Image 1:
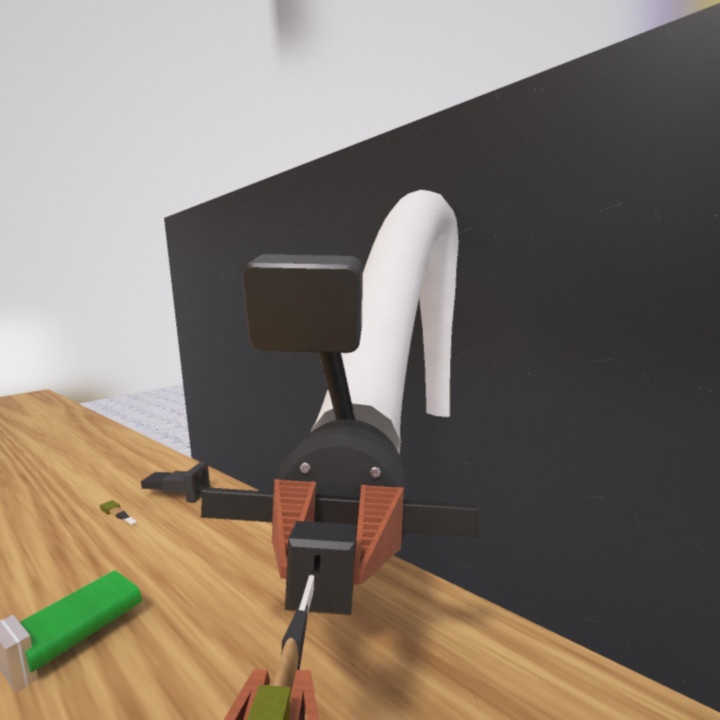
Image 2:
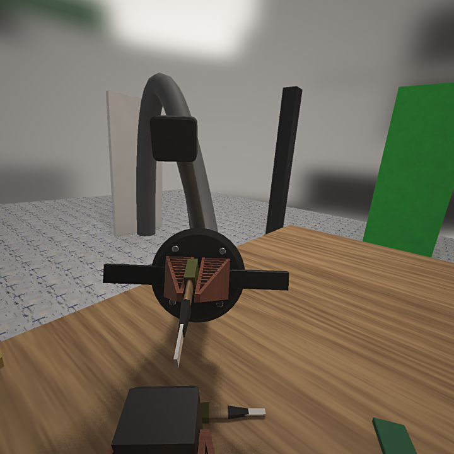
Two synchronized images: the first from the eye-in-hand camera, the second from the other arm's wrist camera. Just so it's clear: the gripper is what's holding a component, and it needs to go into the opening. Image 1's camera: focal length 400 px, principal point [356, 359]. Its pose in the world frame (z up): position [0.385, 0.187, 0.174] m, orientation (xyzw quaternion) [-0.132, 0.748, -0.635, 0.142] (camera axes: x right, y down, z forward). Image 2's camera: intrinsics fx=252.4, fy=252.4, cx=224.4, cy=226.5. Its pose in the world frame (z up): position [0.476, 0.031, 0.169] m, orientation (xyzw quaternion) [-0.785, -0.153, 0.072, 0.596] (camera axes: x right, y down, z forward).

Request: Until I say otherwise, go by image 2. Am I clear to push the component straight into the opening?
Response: Yes. It's lined up and straight, so push it straight in.
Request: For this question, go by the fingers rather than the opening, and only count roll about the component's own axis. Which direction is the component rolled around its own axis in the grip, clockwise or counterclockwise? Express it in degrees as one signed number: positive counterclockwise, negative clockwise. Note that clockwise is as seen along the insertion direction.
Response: -4
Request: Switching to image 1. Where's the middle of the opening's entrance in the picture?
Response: [317, 563]
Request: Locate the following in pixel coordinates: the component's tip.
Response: [311, 583]
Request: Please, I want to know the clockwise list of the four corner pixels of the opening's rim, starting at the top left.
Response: [314, 554], [320, 555], [319, 572], [313, 572]
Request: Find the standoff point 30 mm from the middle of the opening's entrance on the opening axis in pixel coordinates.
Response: [299, 626]
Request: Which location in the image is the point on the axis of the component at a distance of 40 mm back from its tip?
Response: [278, 701]
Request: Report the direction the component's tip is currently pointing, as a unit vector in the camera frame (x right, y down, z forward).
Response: [0.04, 0.01, 1.00]
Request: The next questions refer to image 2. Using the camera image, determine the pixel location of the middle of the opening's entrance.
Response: [170, 395]
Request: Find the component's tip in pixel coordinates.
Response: [176, 363]
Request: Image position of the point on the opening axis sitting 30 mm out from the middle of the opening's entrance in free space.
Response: [183, 324]
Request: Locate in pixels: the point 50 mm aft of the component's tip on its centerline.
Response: [191, 279]
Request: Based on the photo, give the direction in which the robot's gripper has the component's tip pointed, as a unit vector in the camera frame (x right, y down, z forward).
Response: [0.01, 0.43, -0.90]
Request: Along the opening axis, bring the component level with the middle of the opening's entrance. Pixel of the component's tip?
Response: [170, 395]
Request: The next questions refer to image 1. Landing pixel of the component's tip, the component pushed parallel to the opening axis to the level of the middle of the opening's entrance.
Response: [316, 563]
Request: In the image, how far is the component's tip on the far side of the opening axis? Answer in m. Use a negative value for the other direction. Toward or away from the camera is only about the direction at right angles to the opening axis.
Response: 0.000
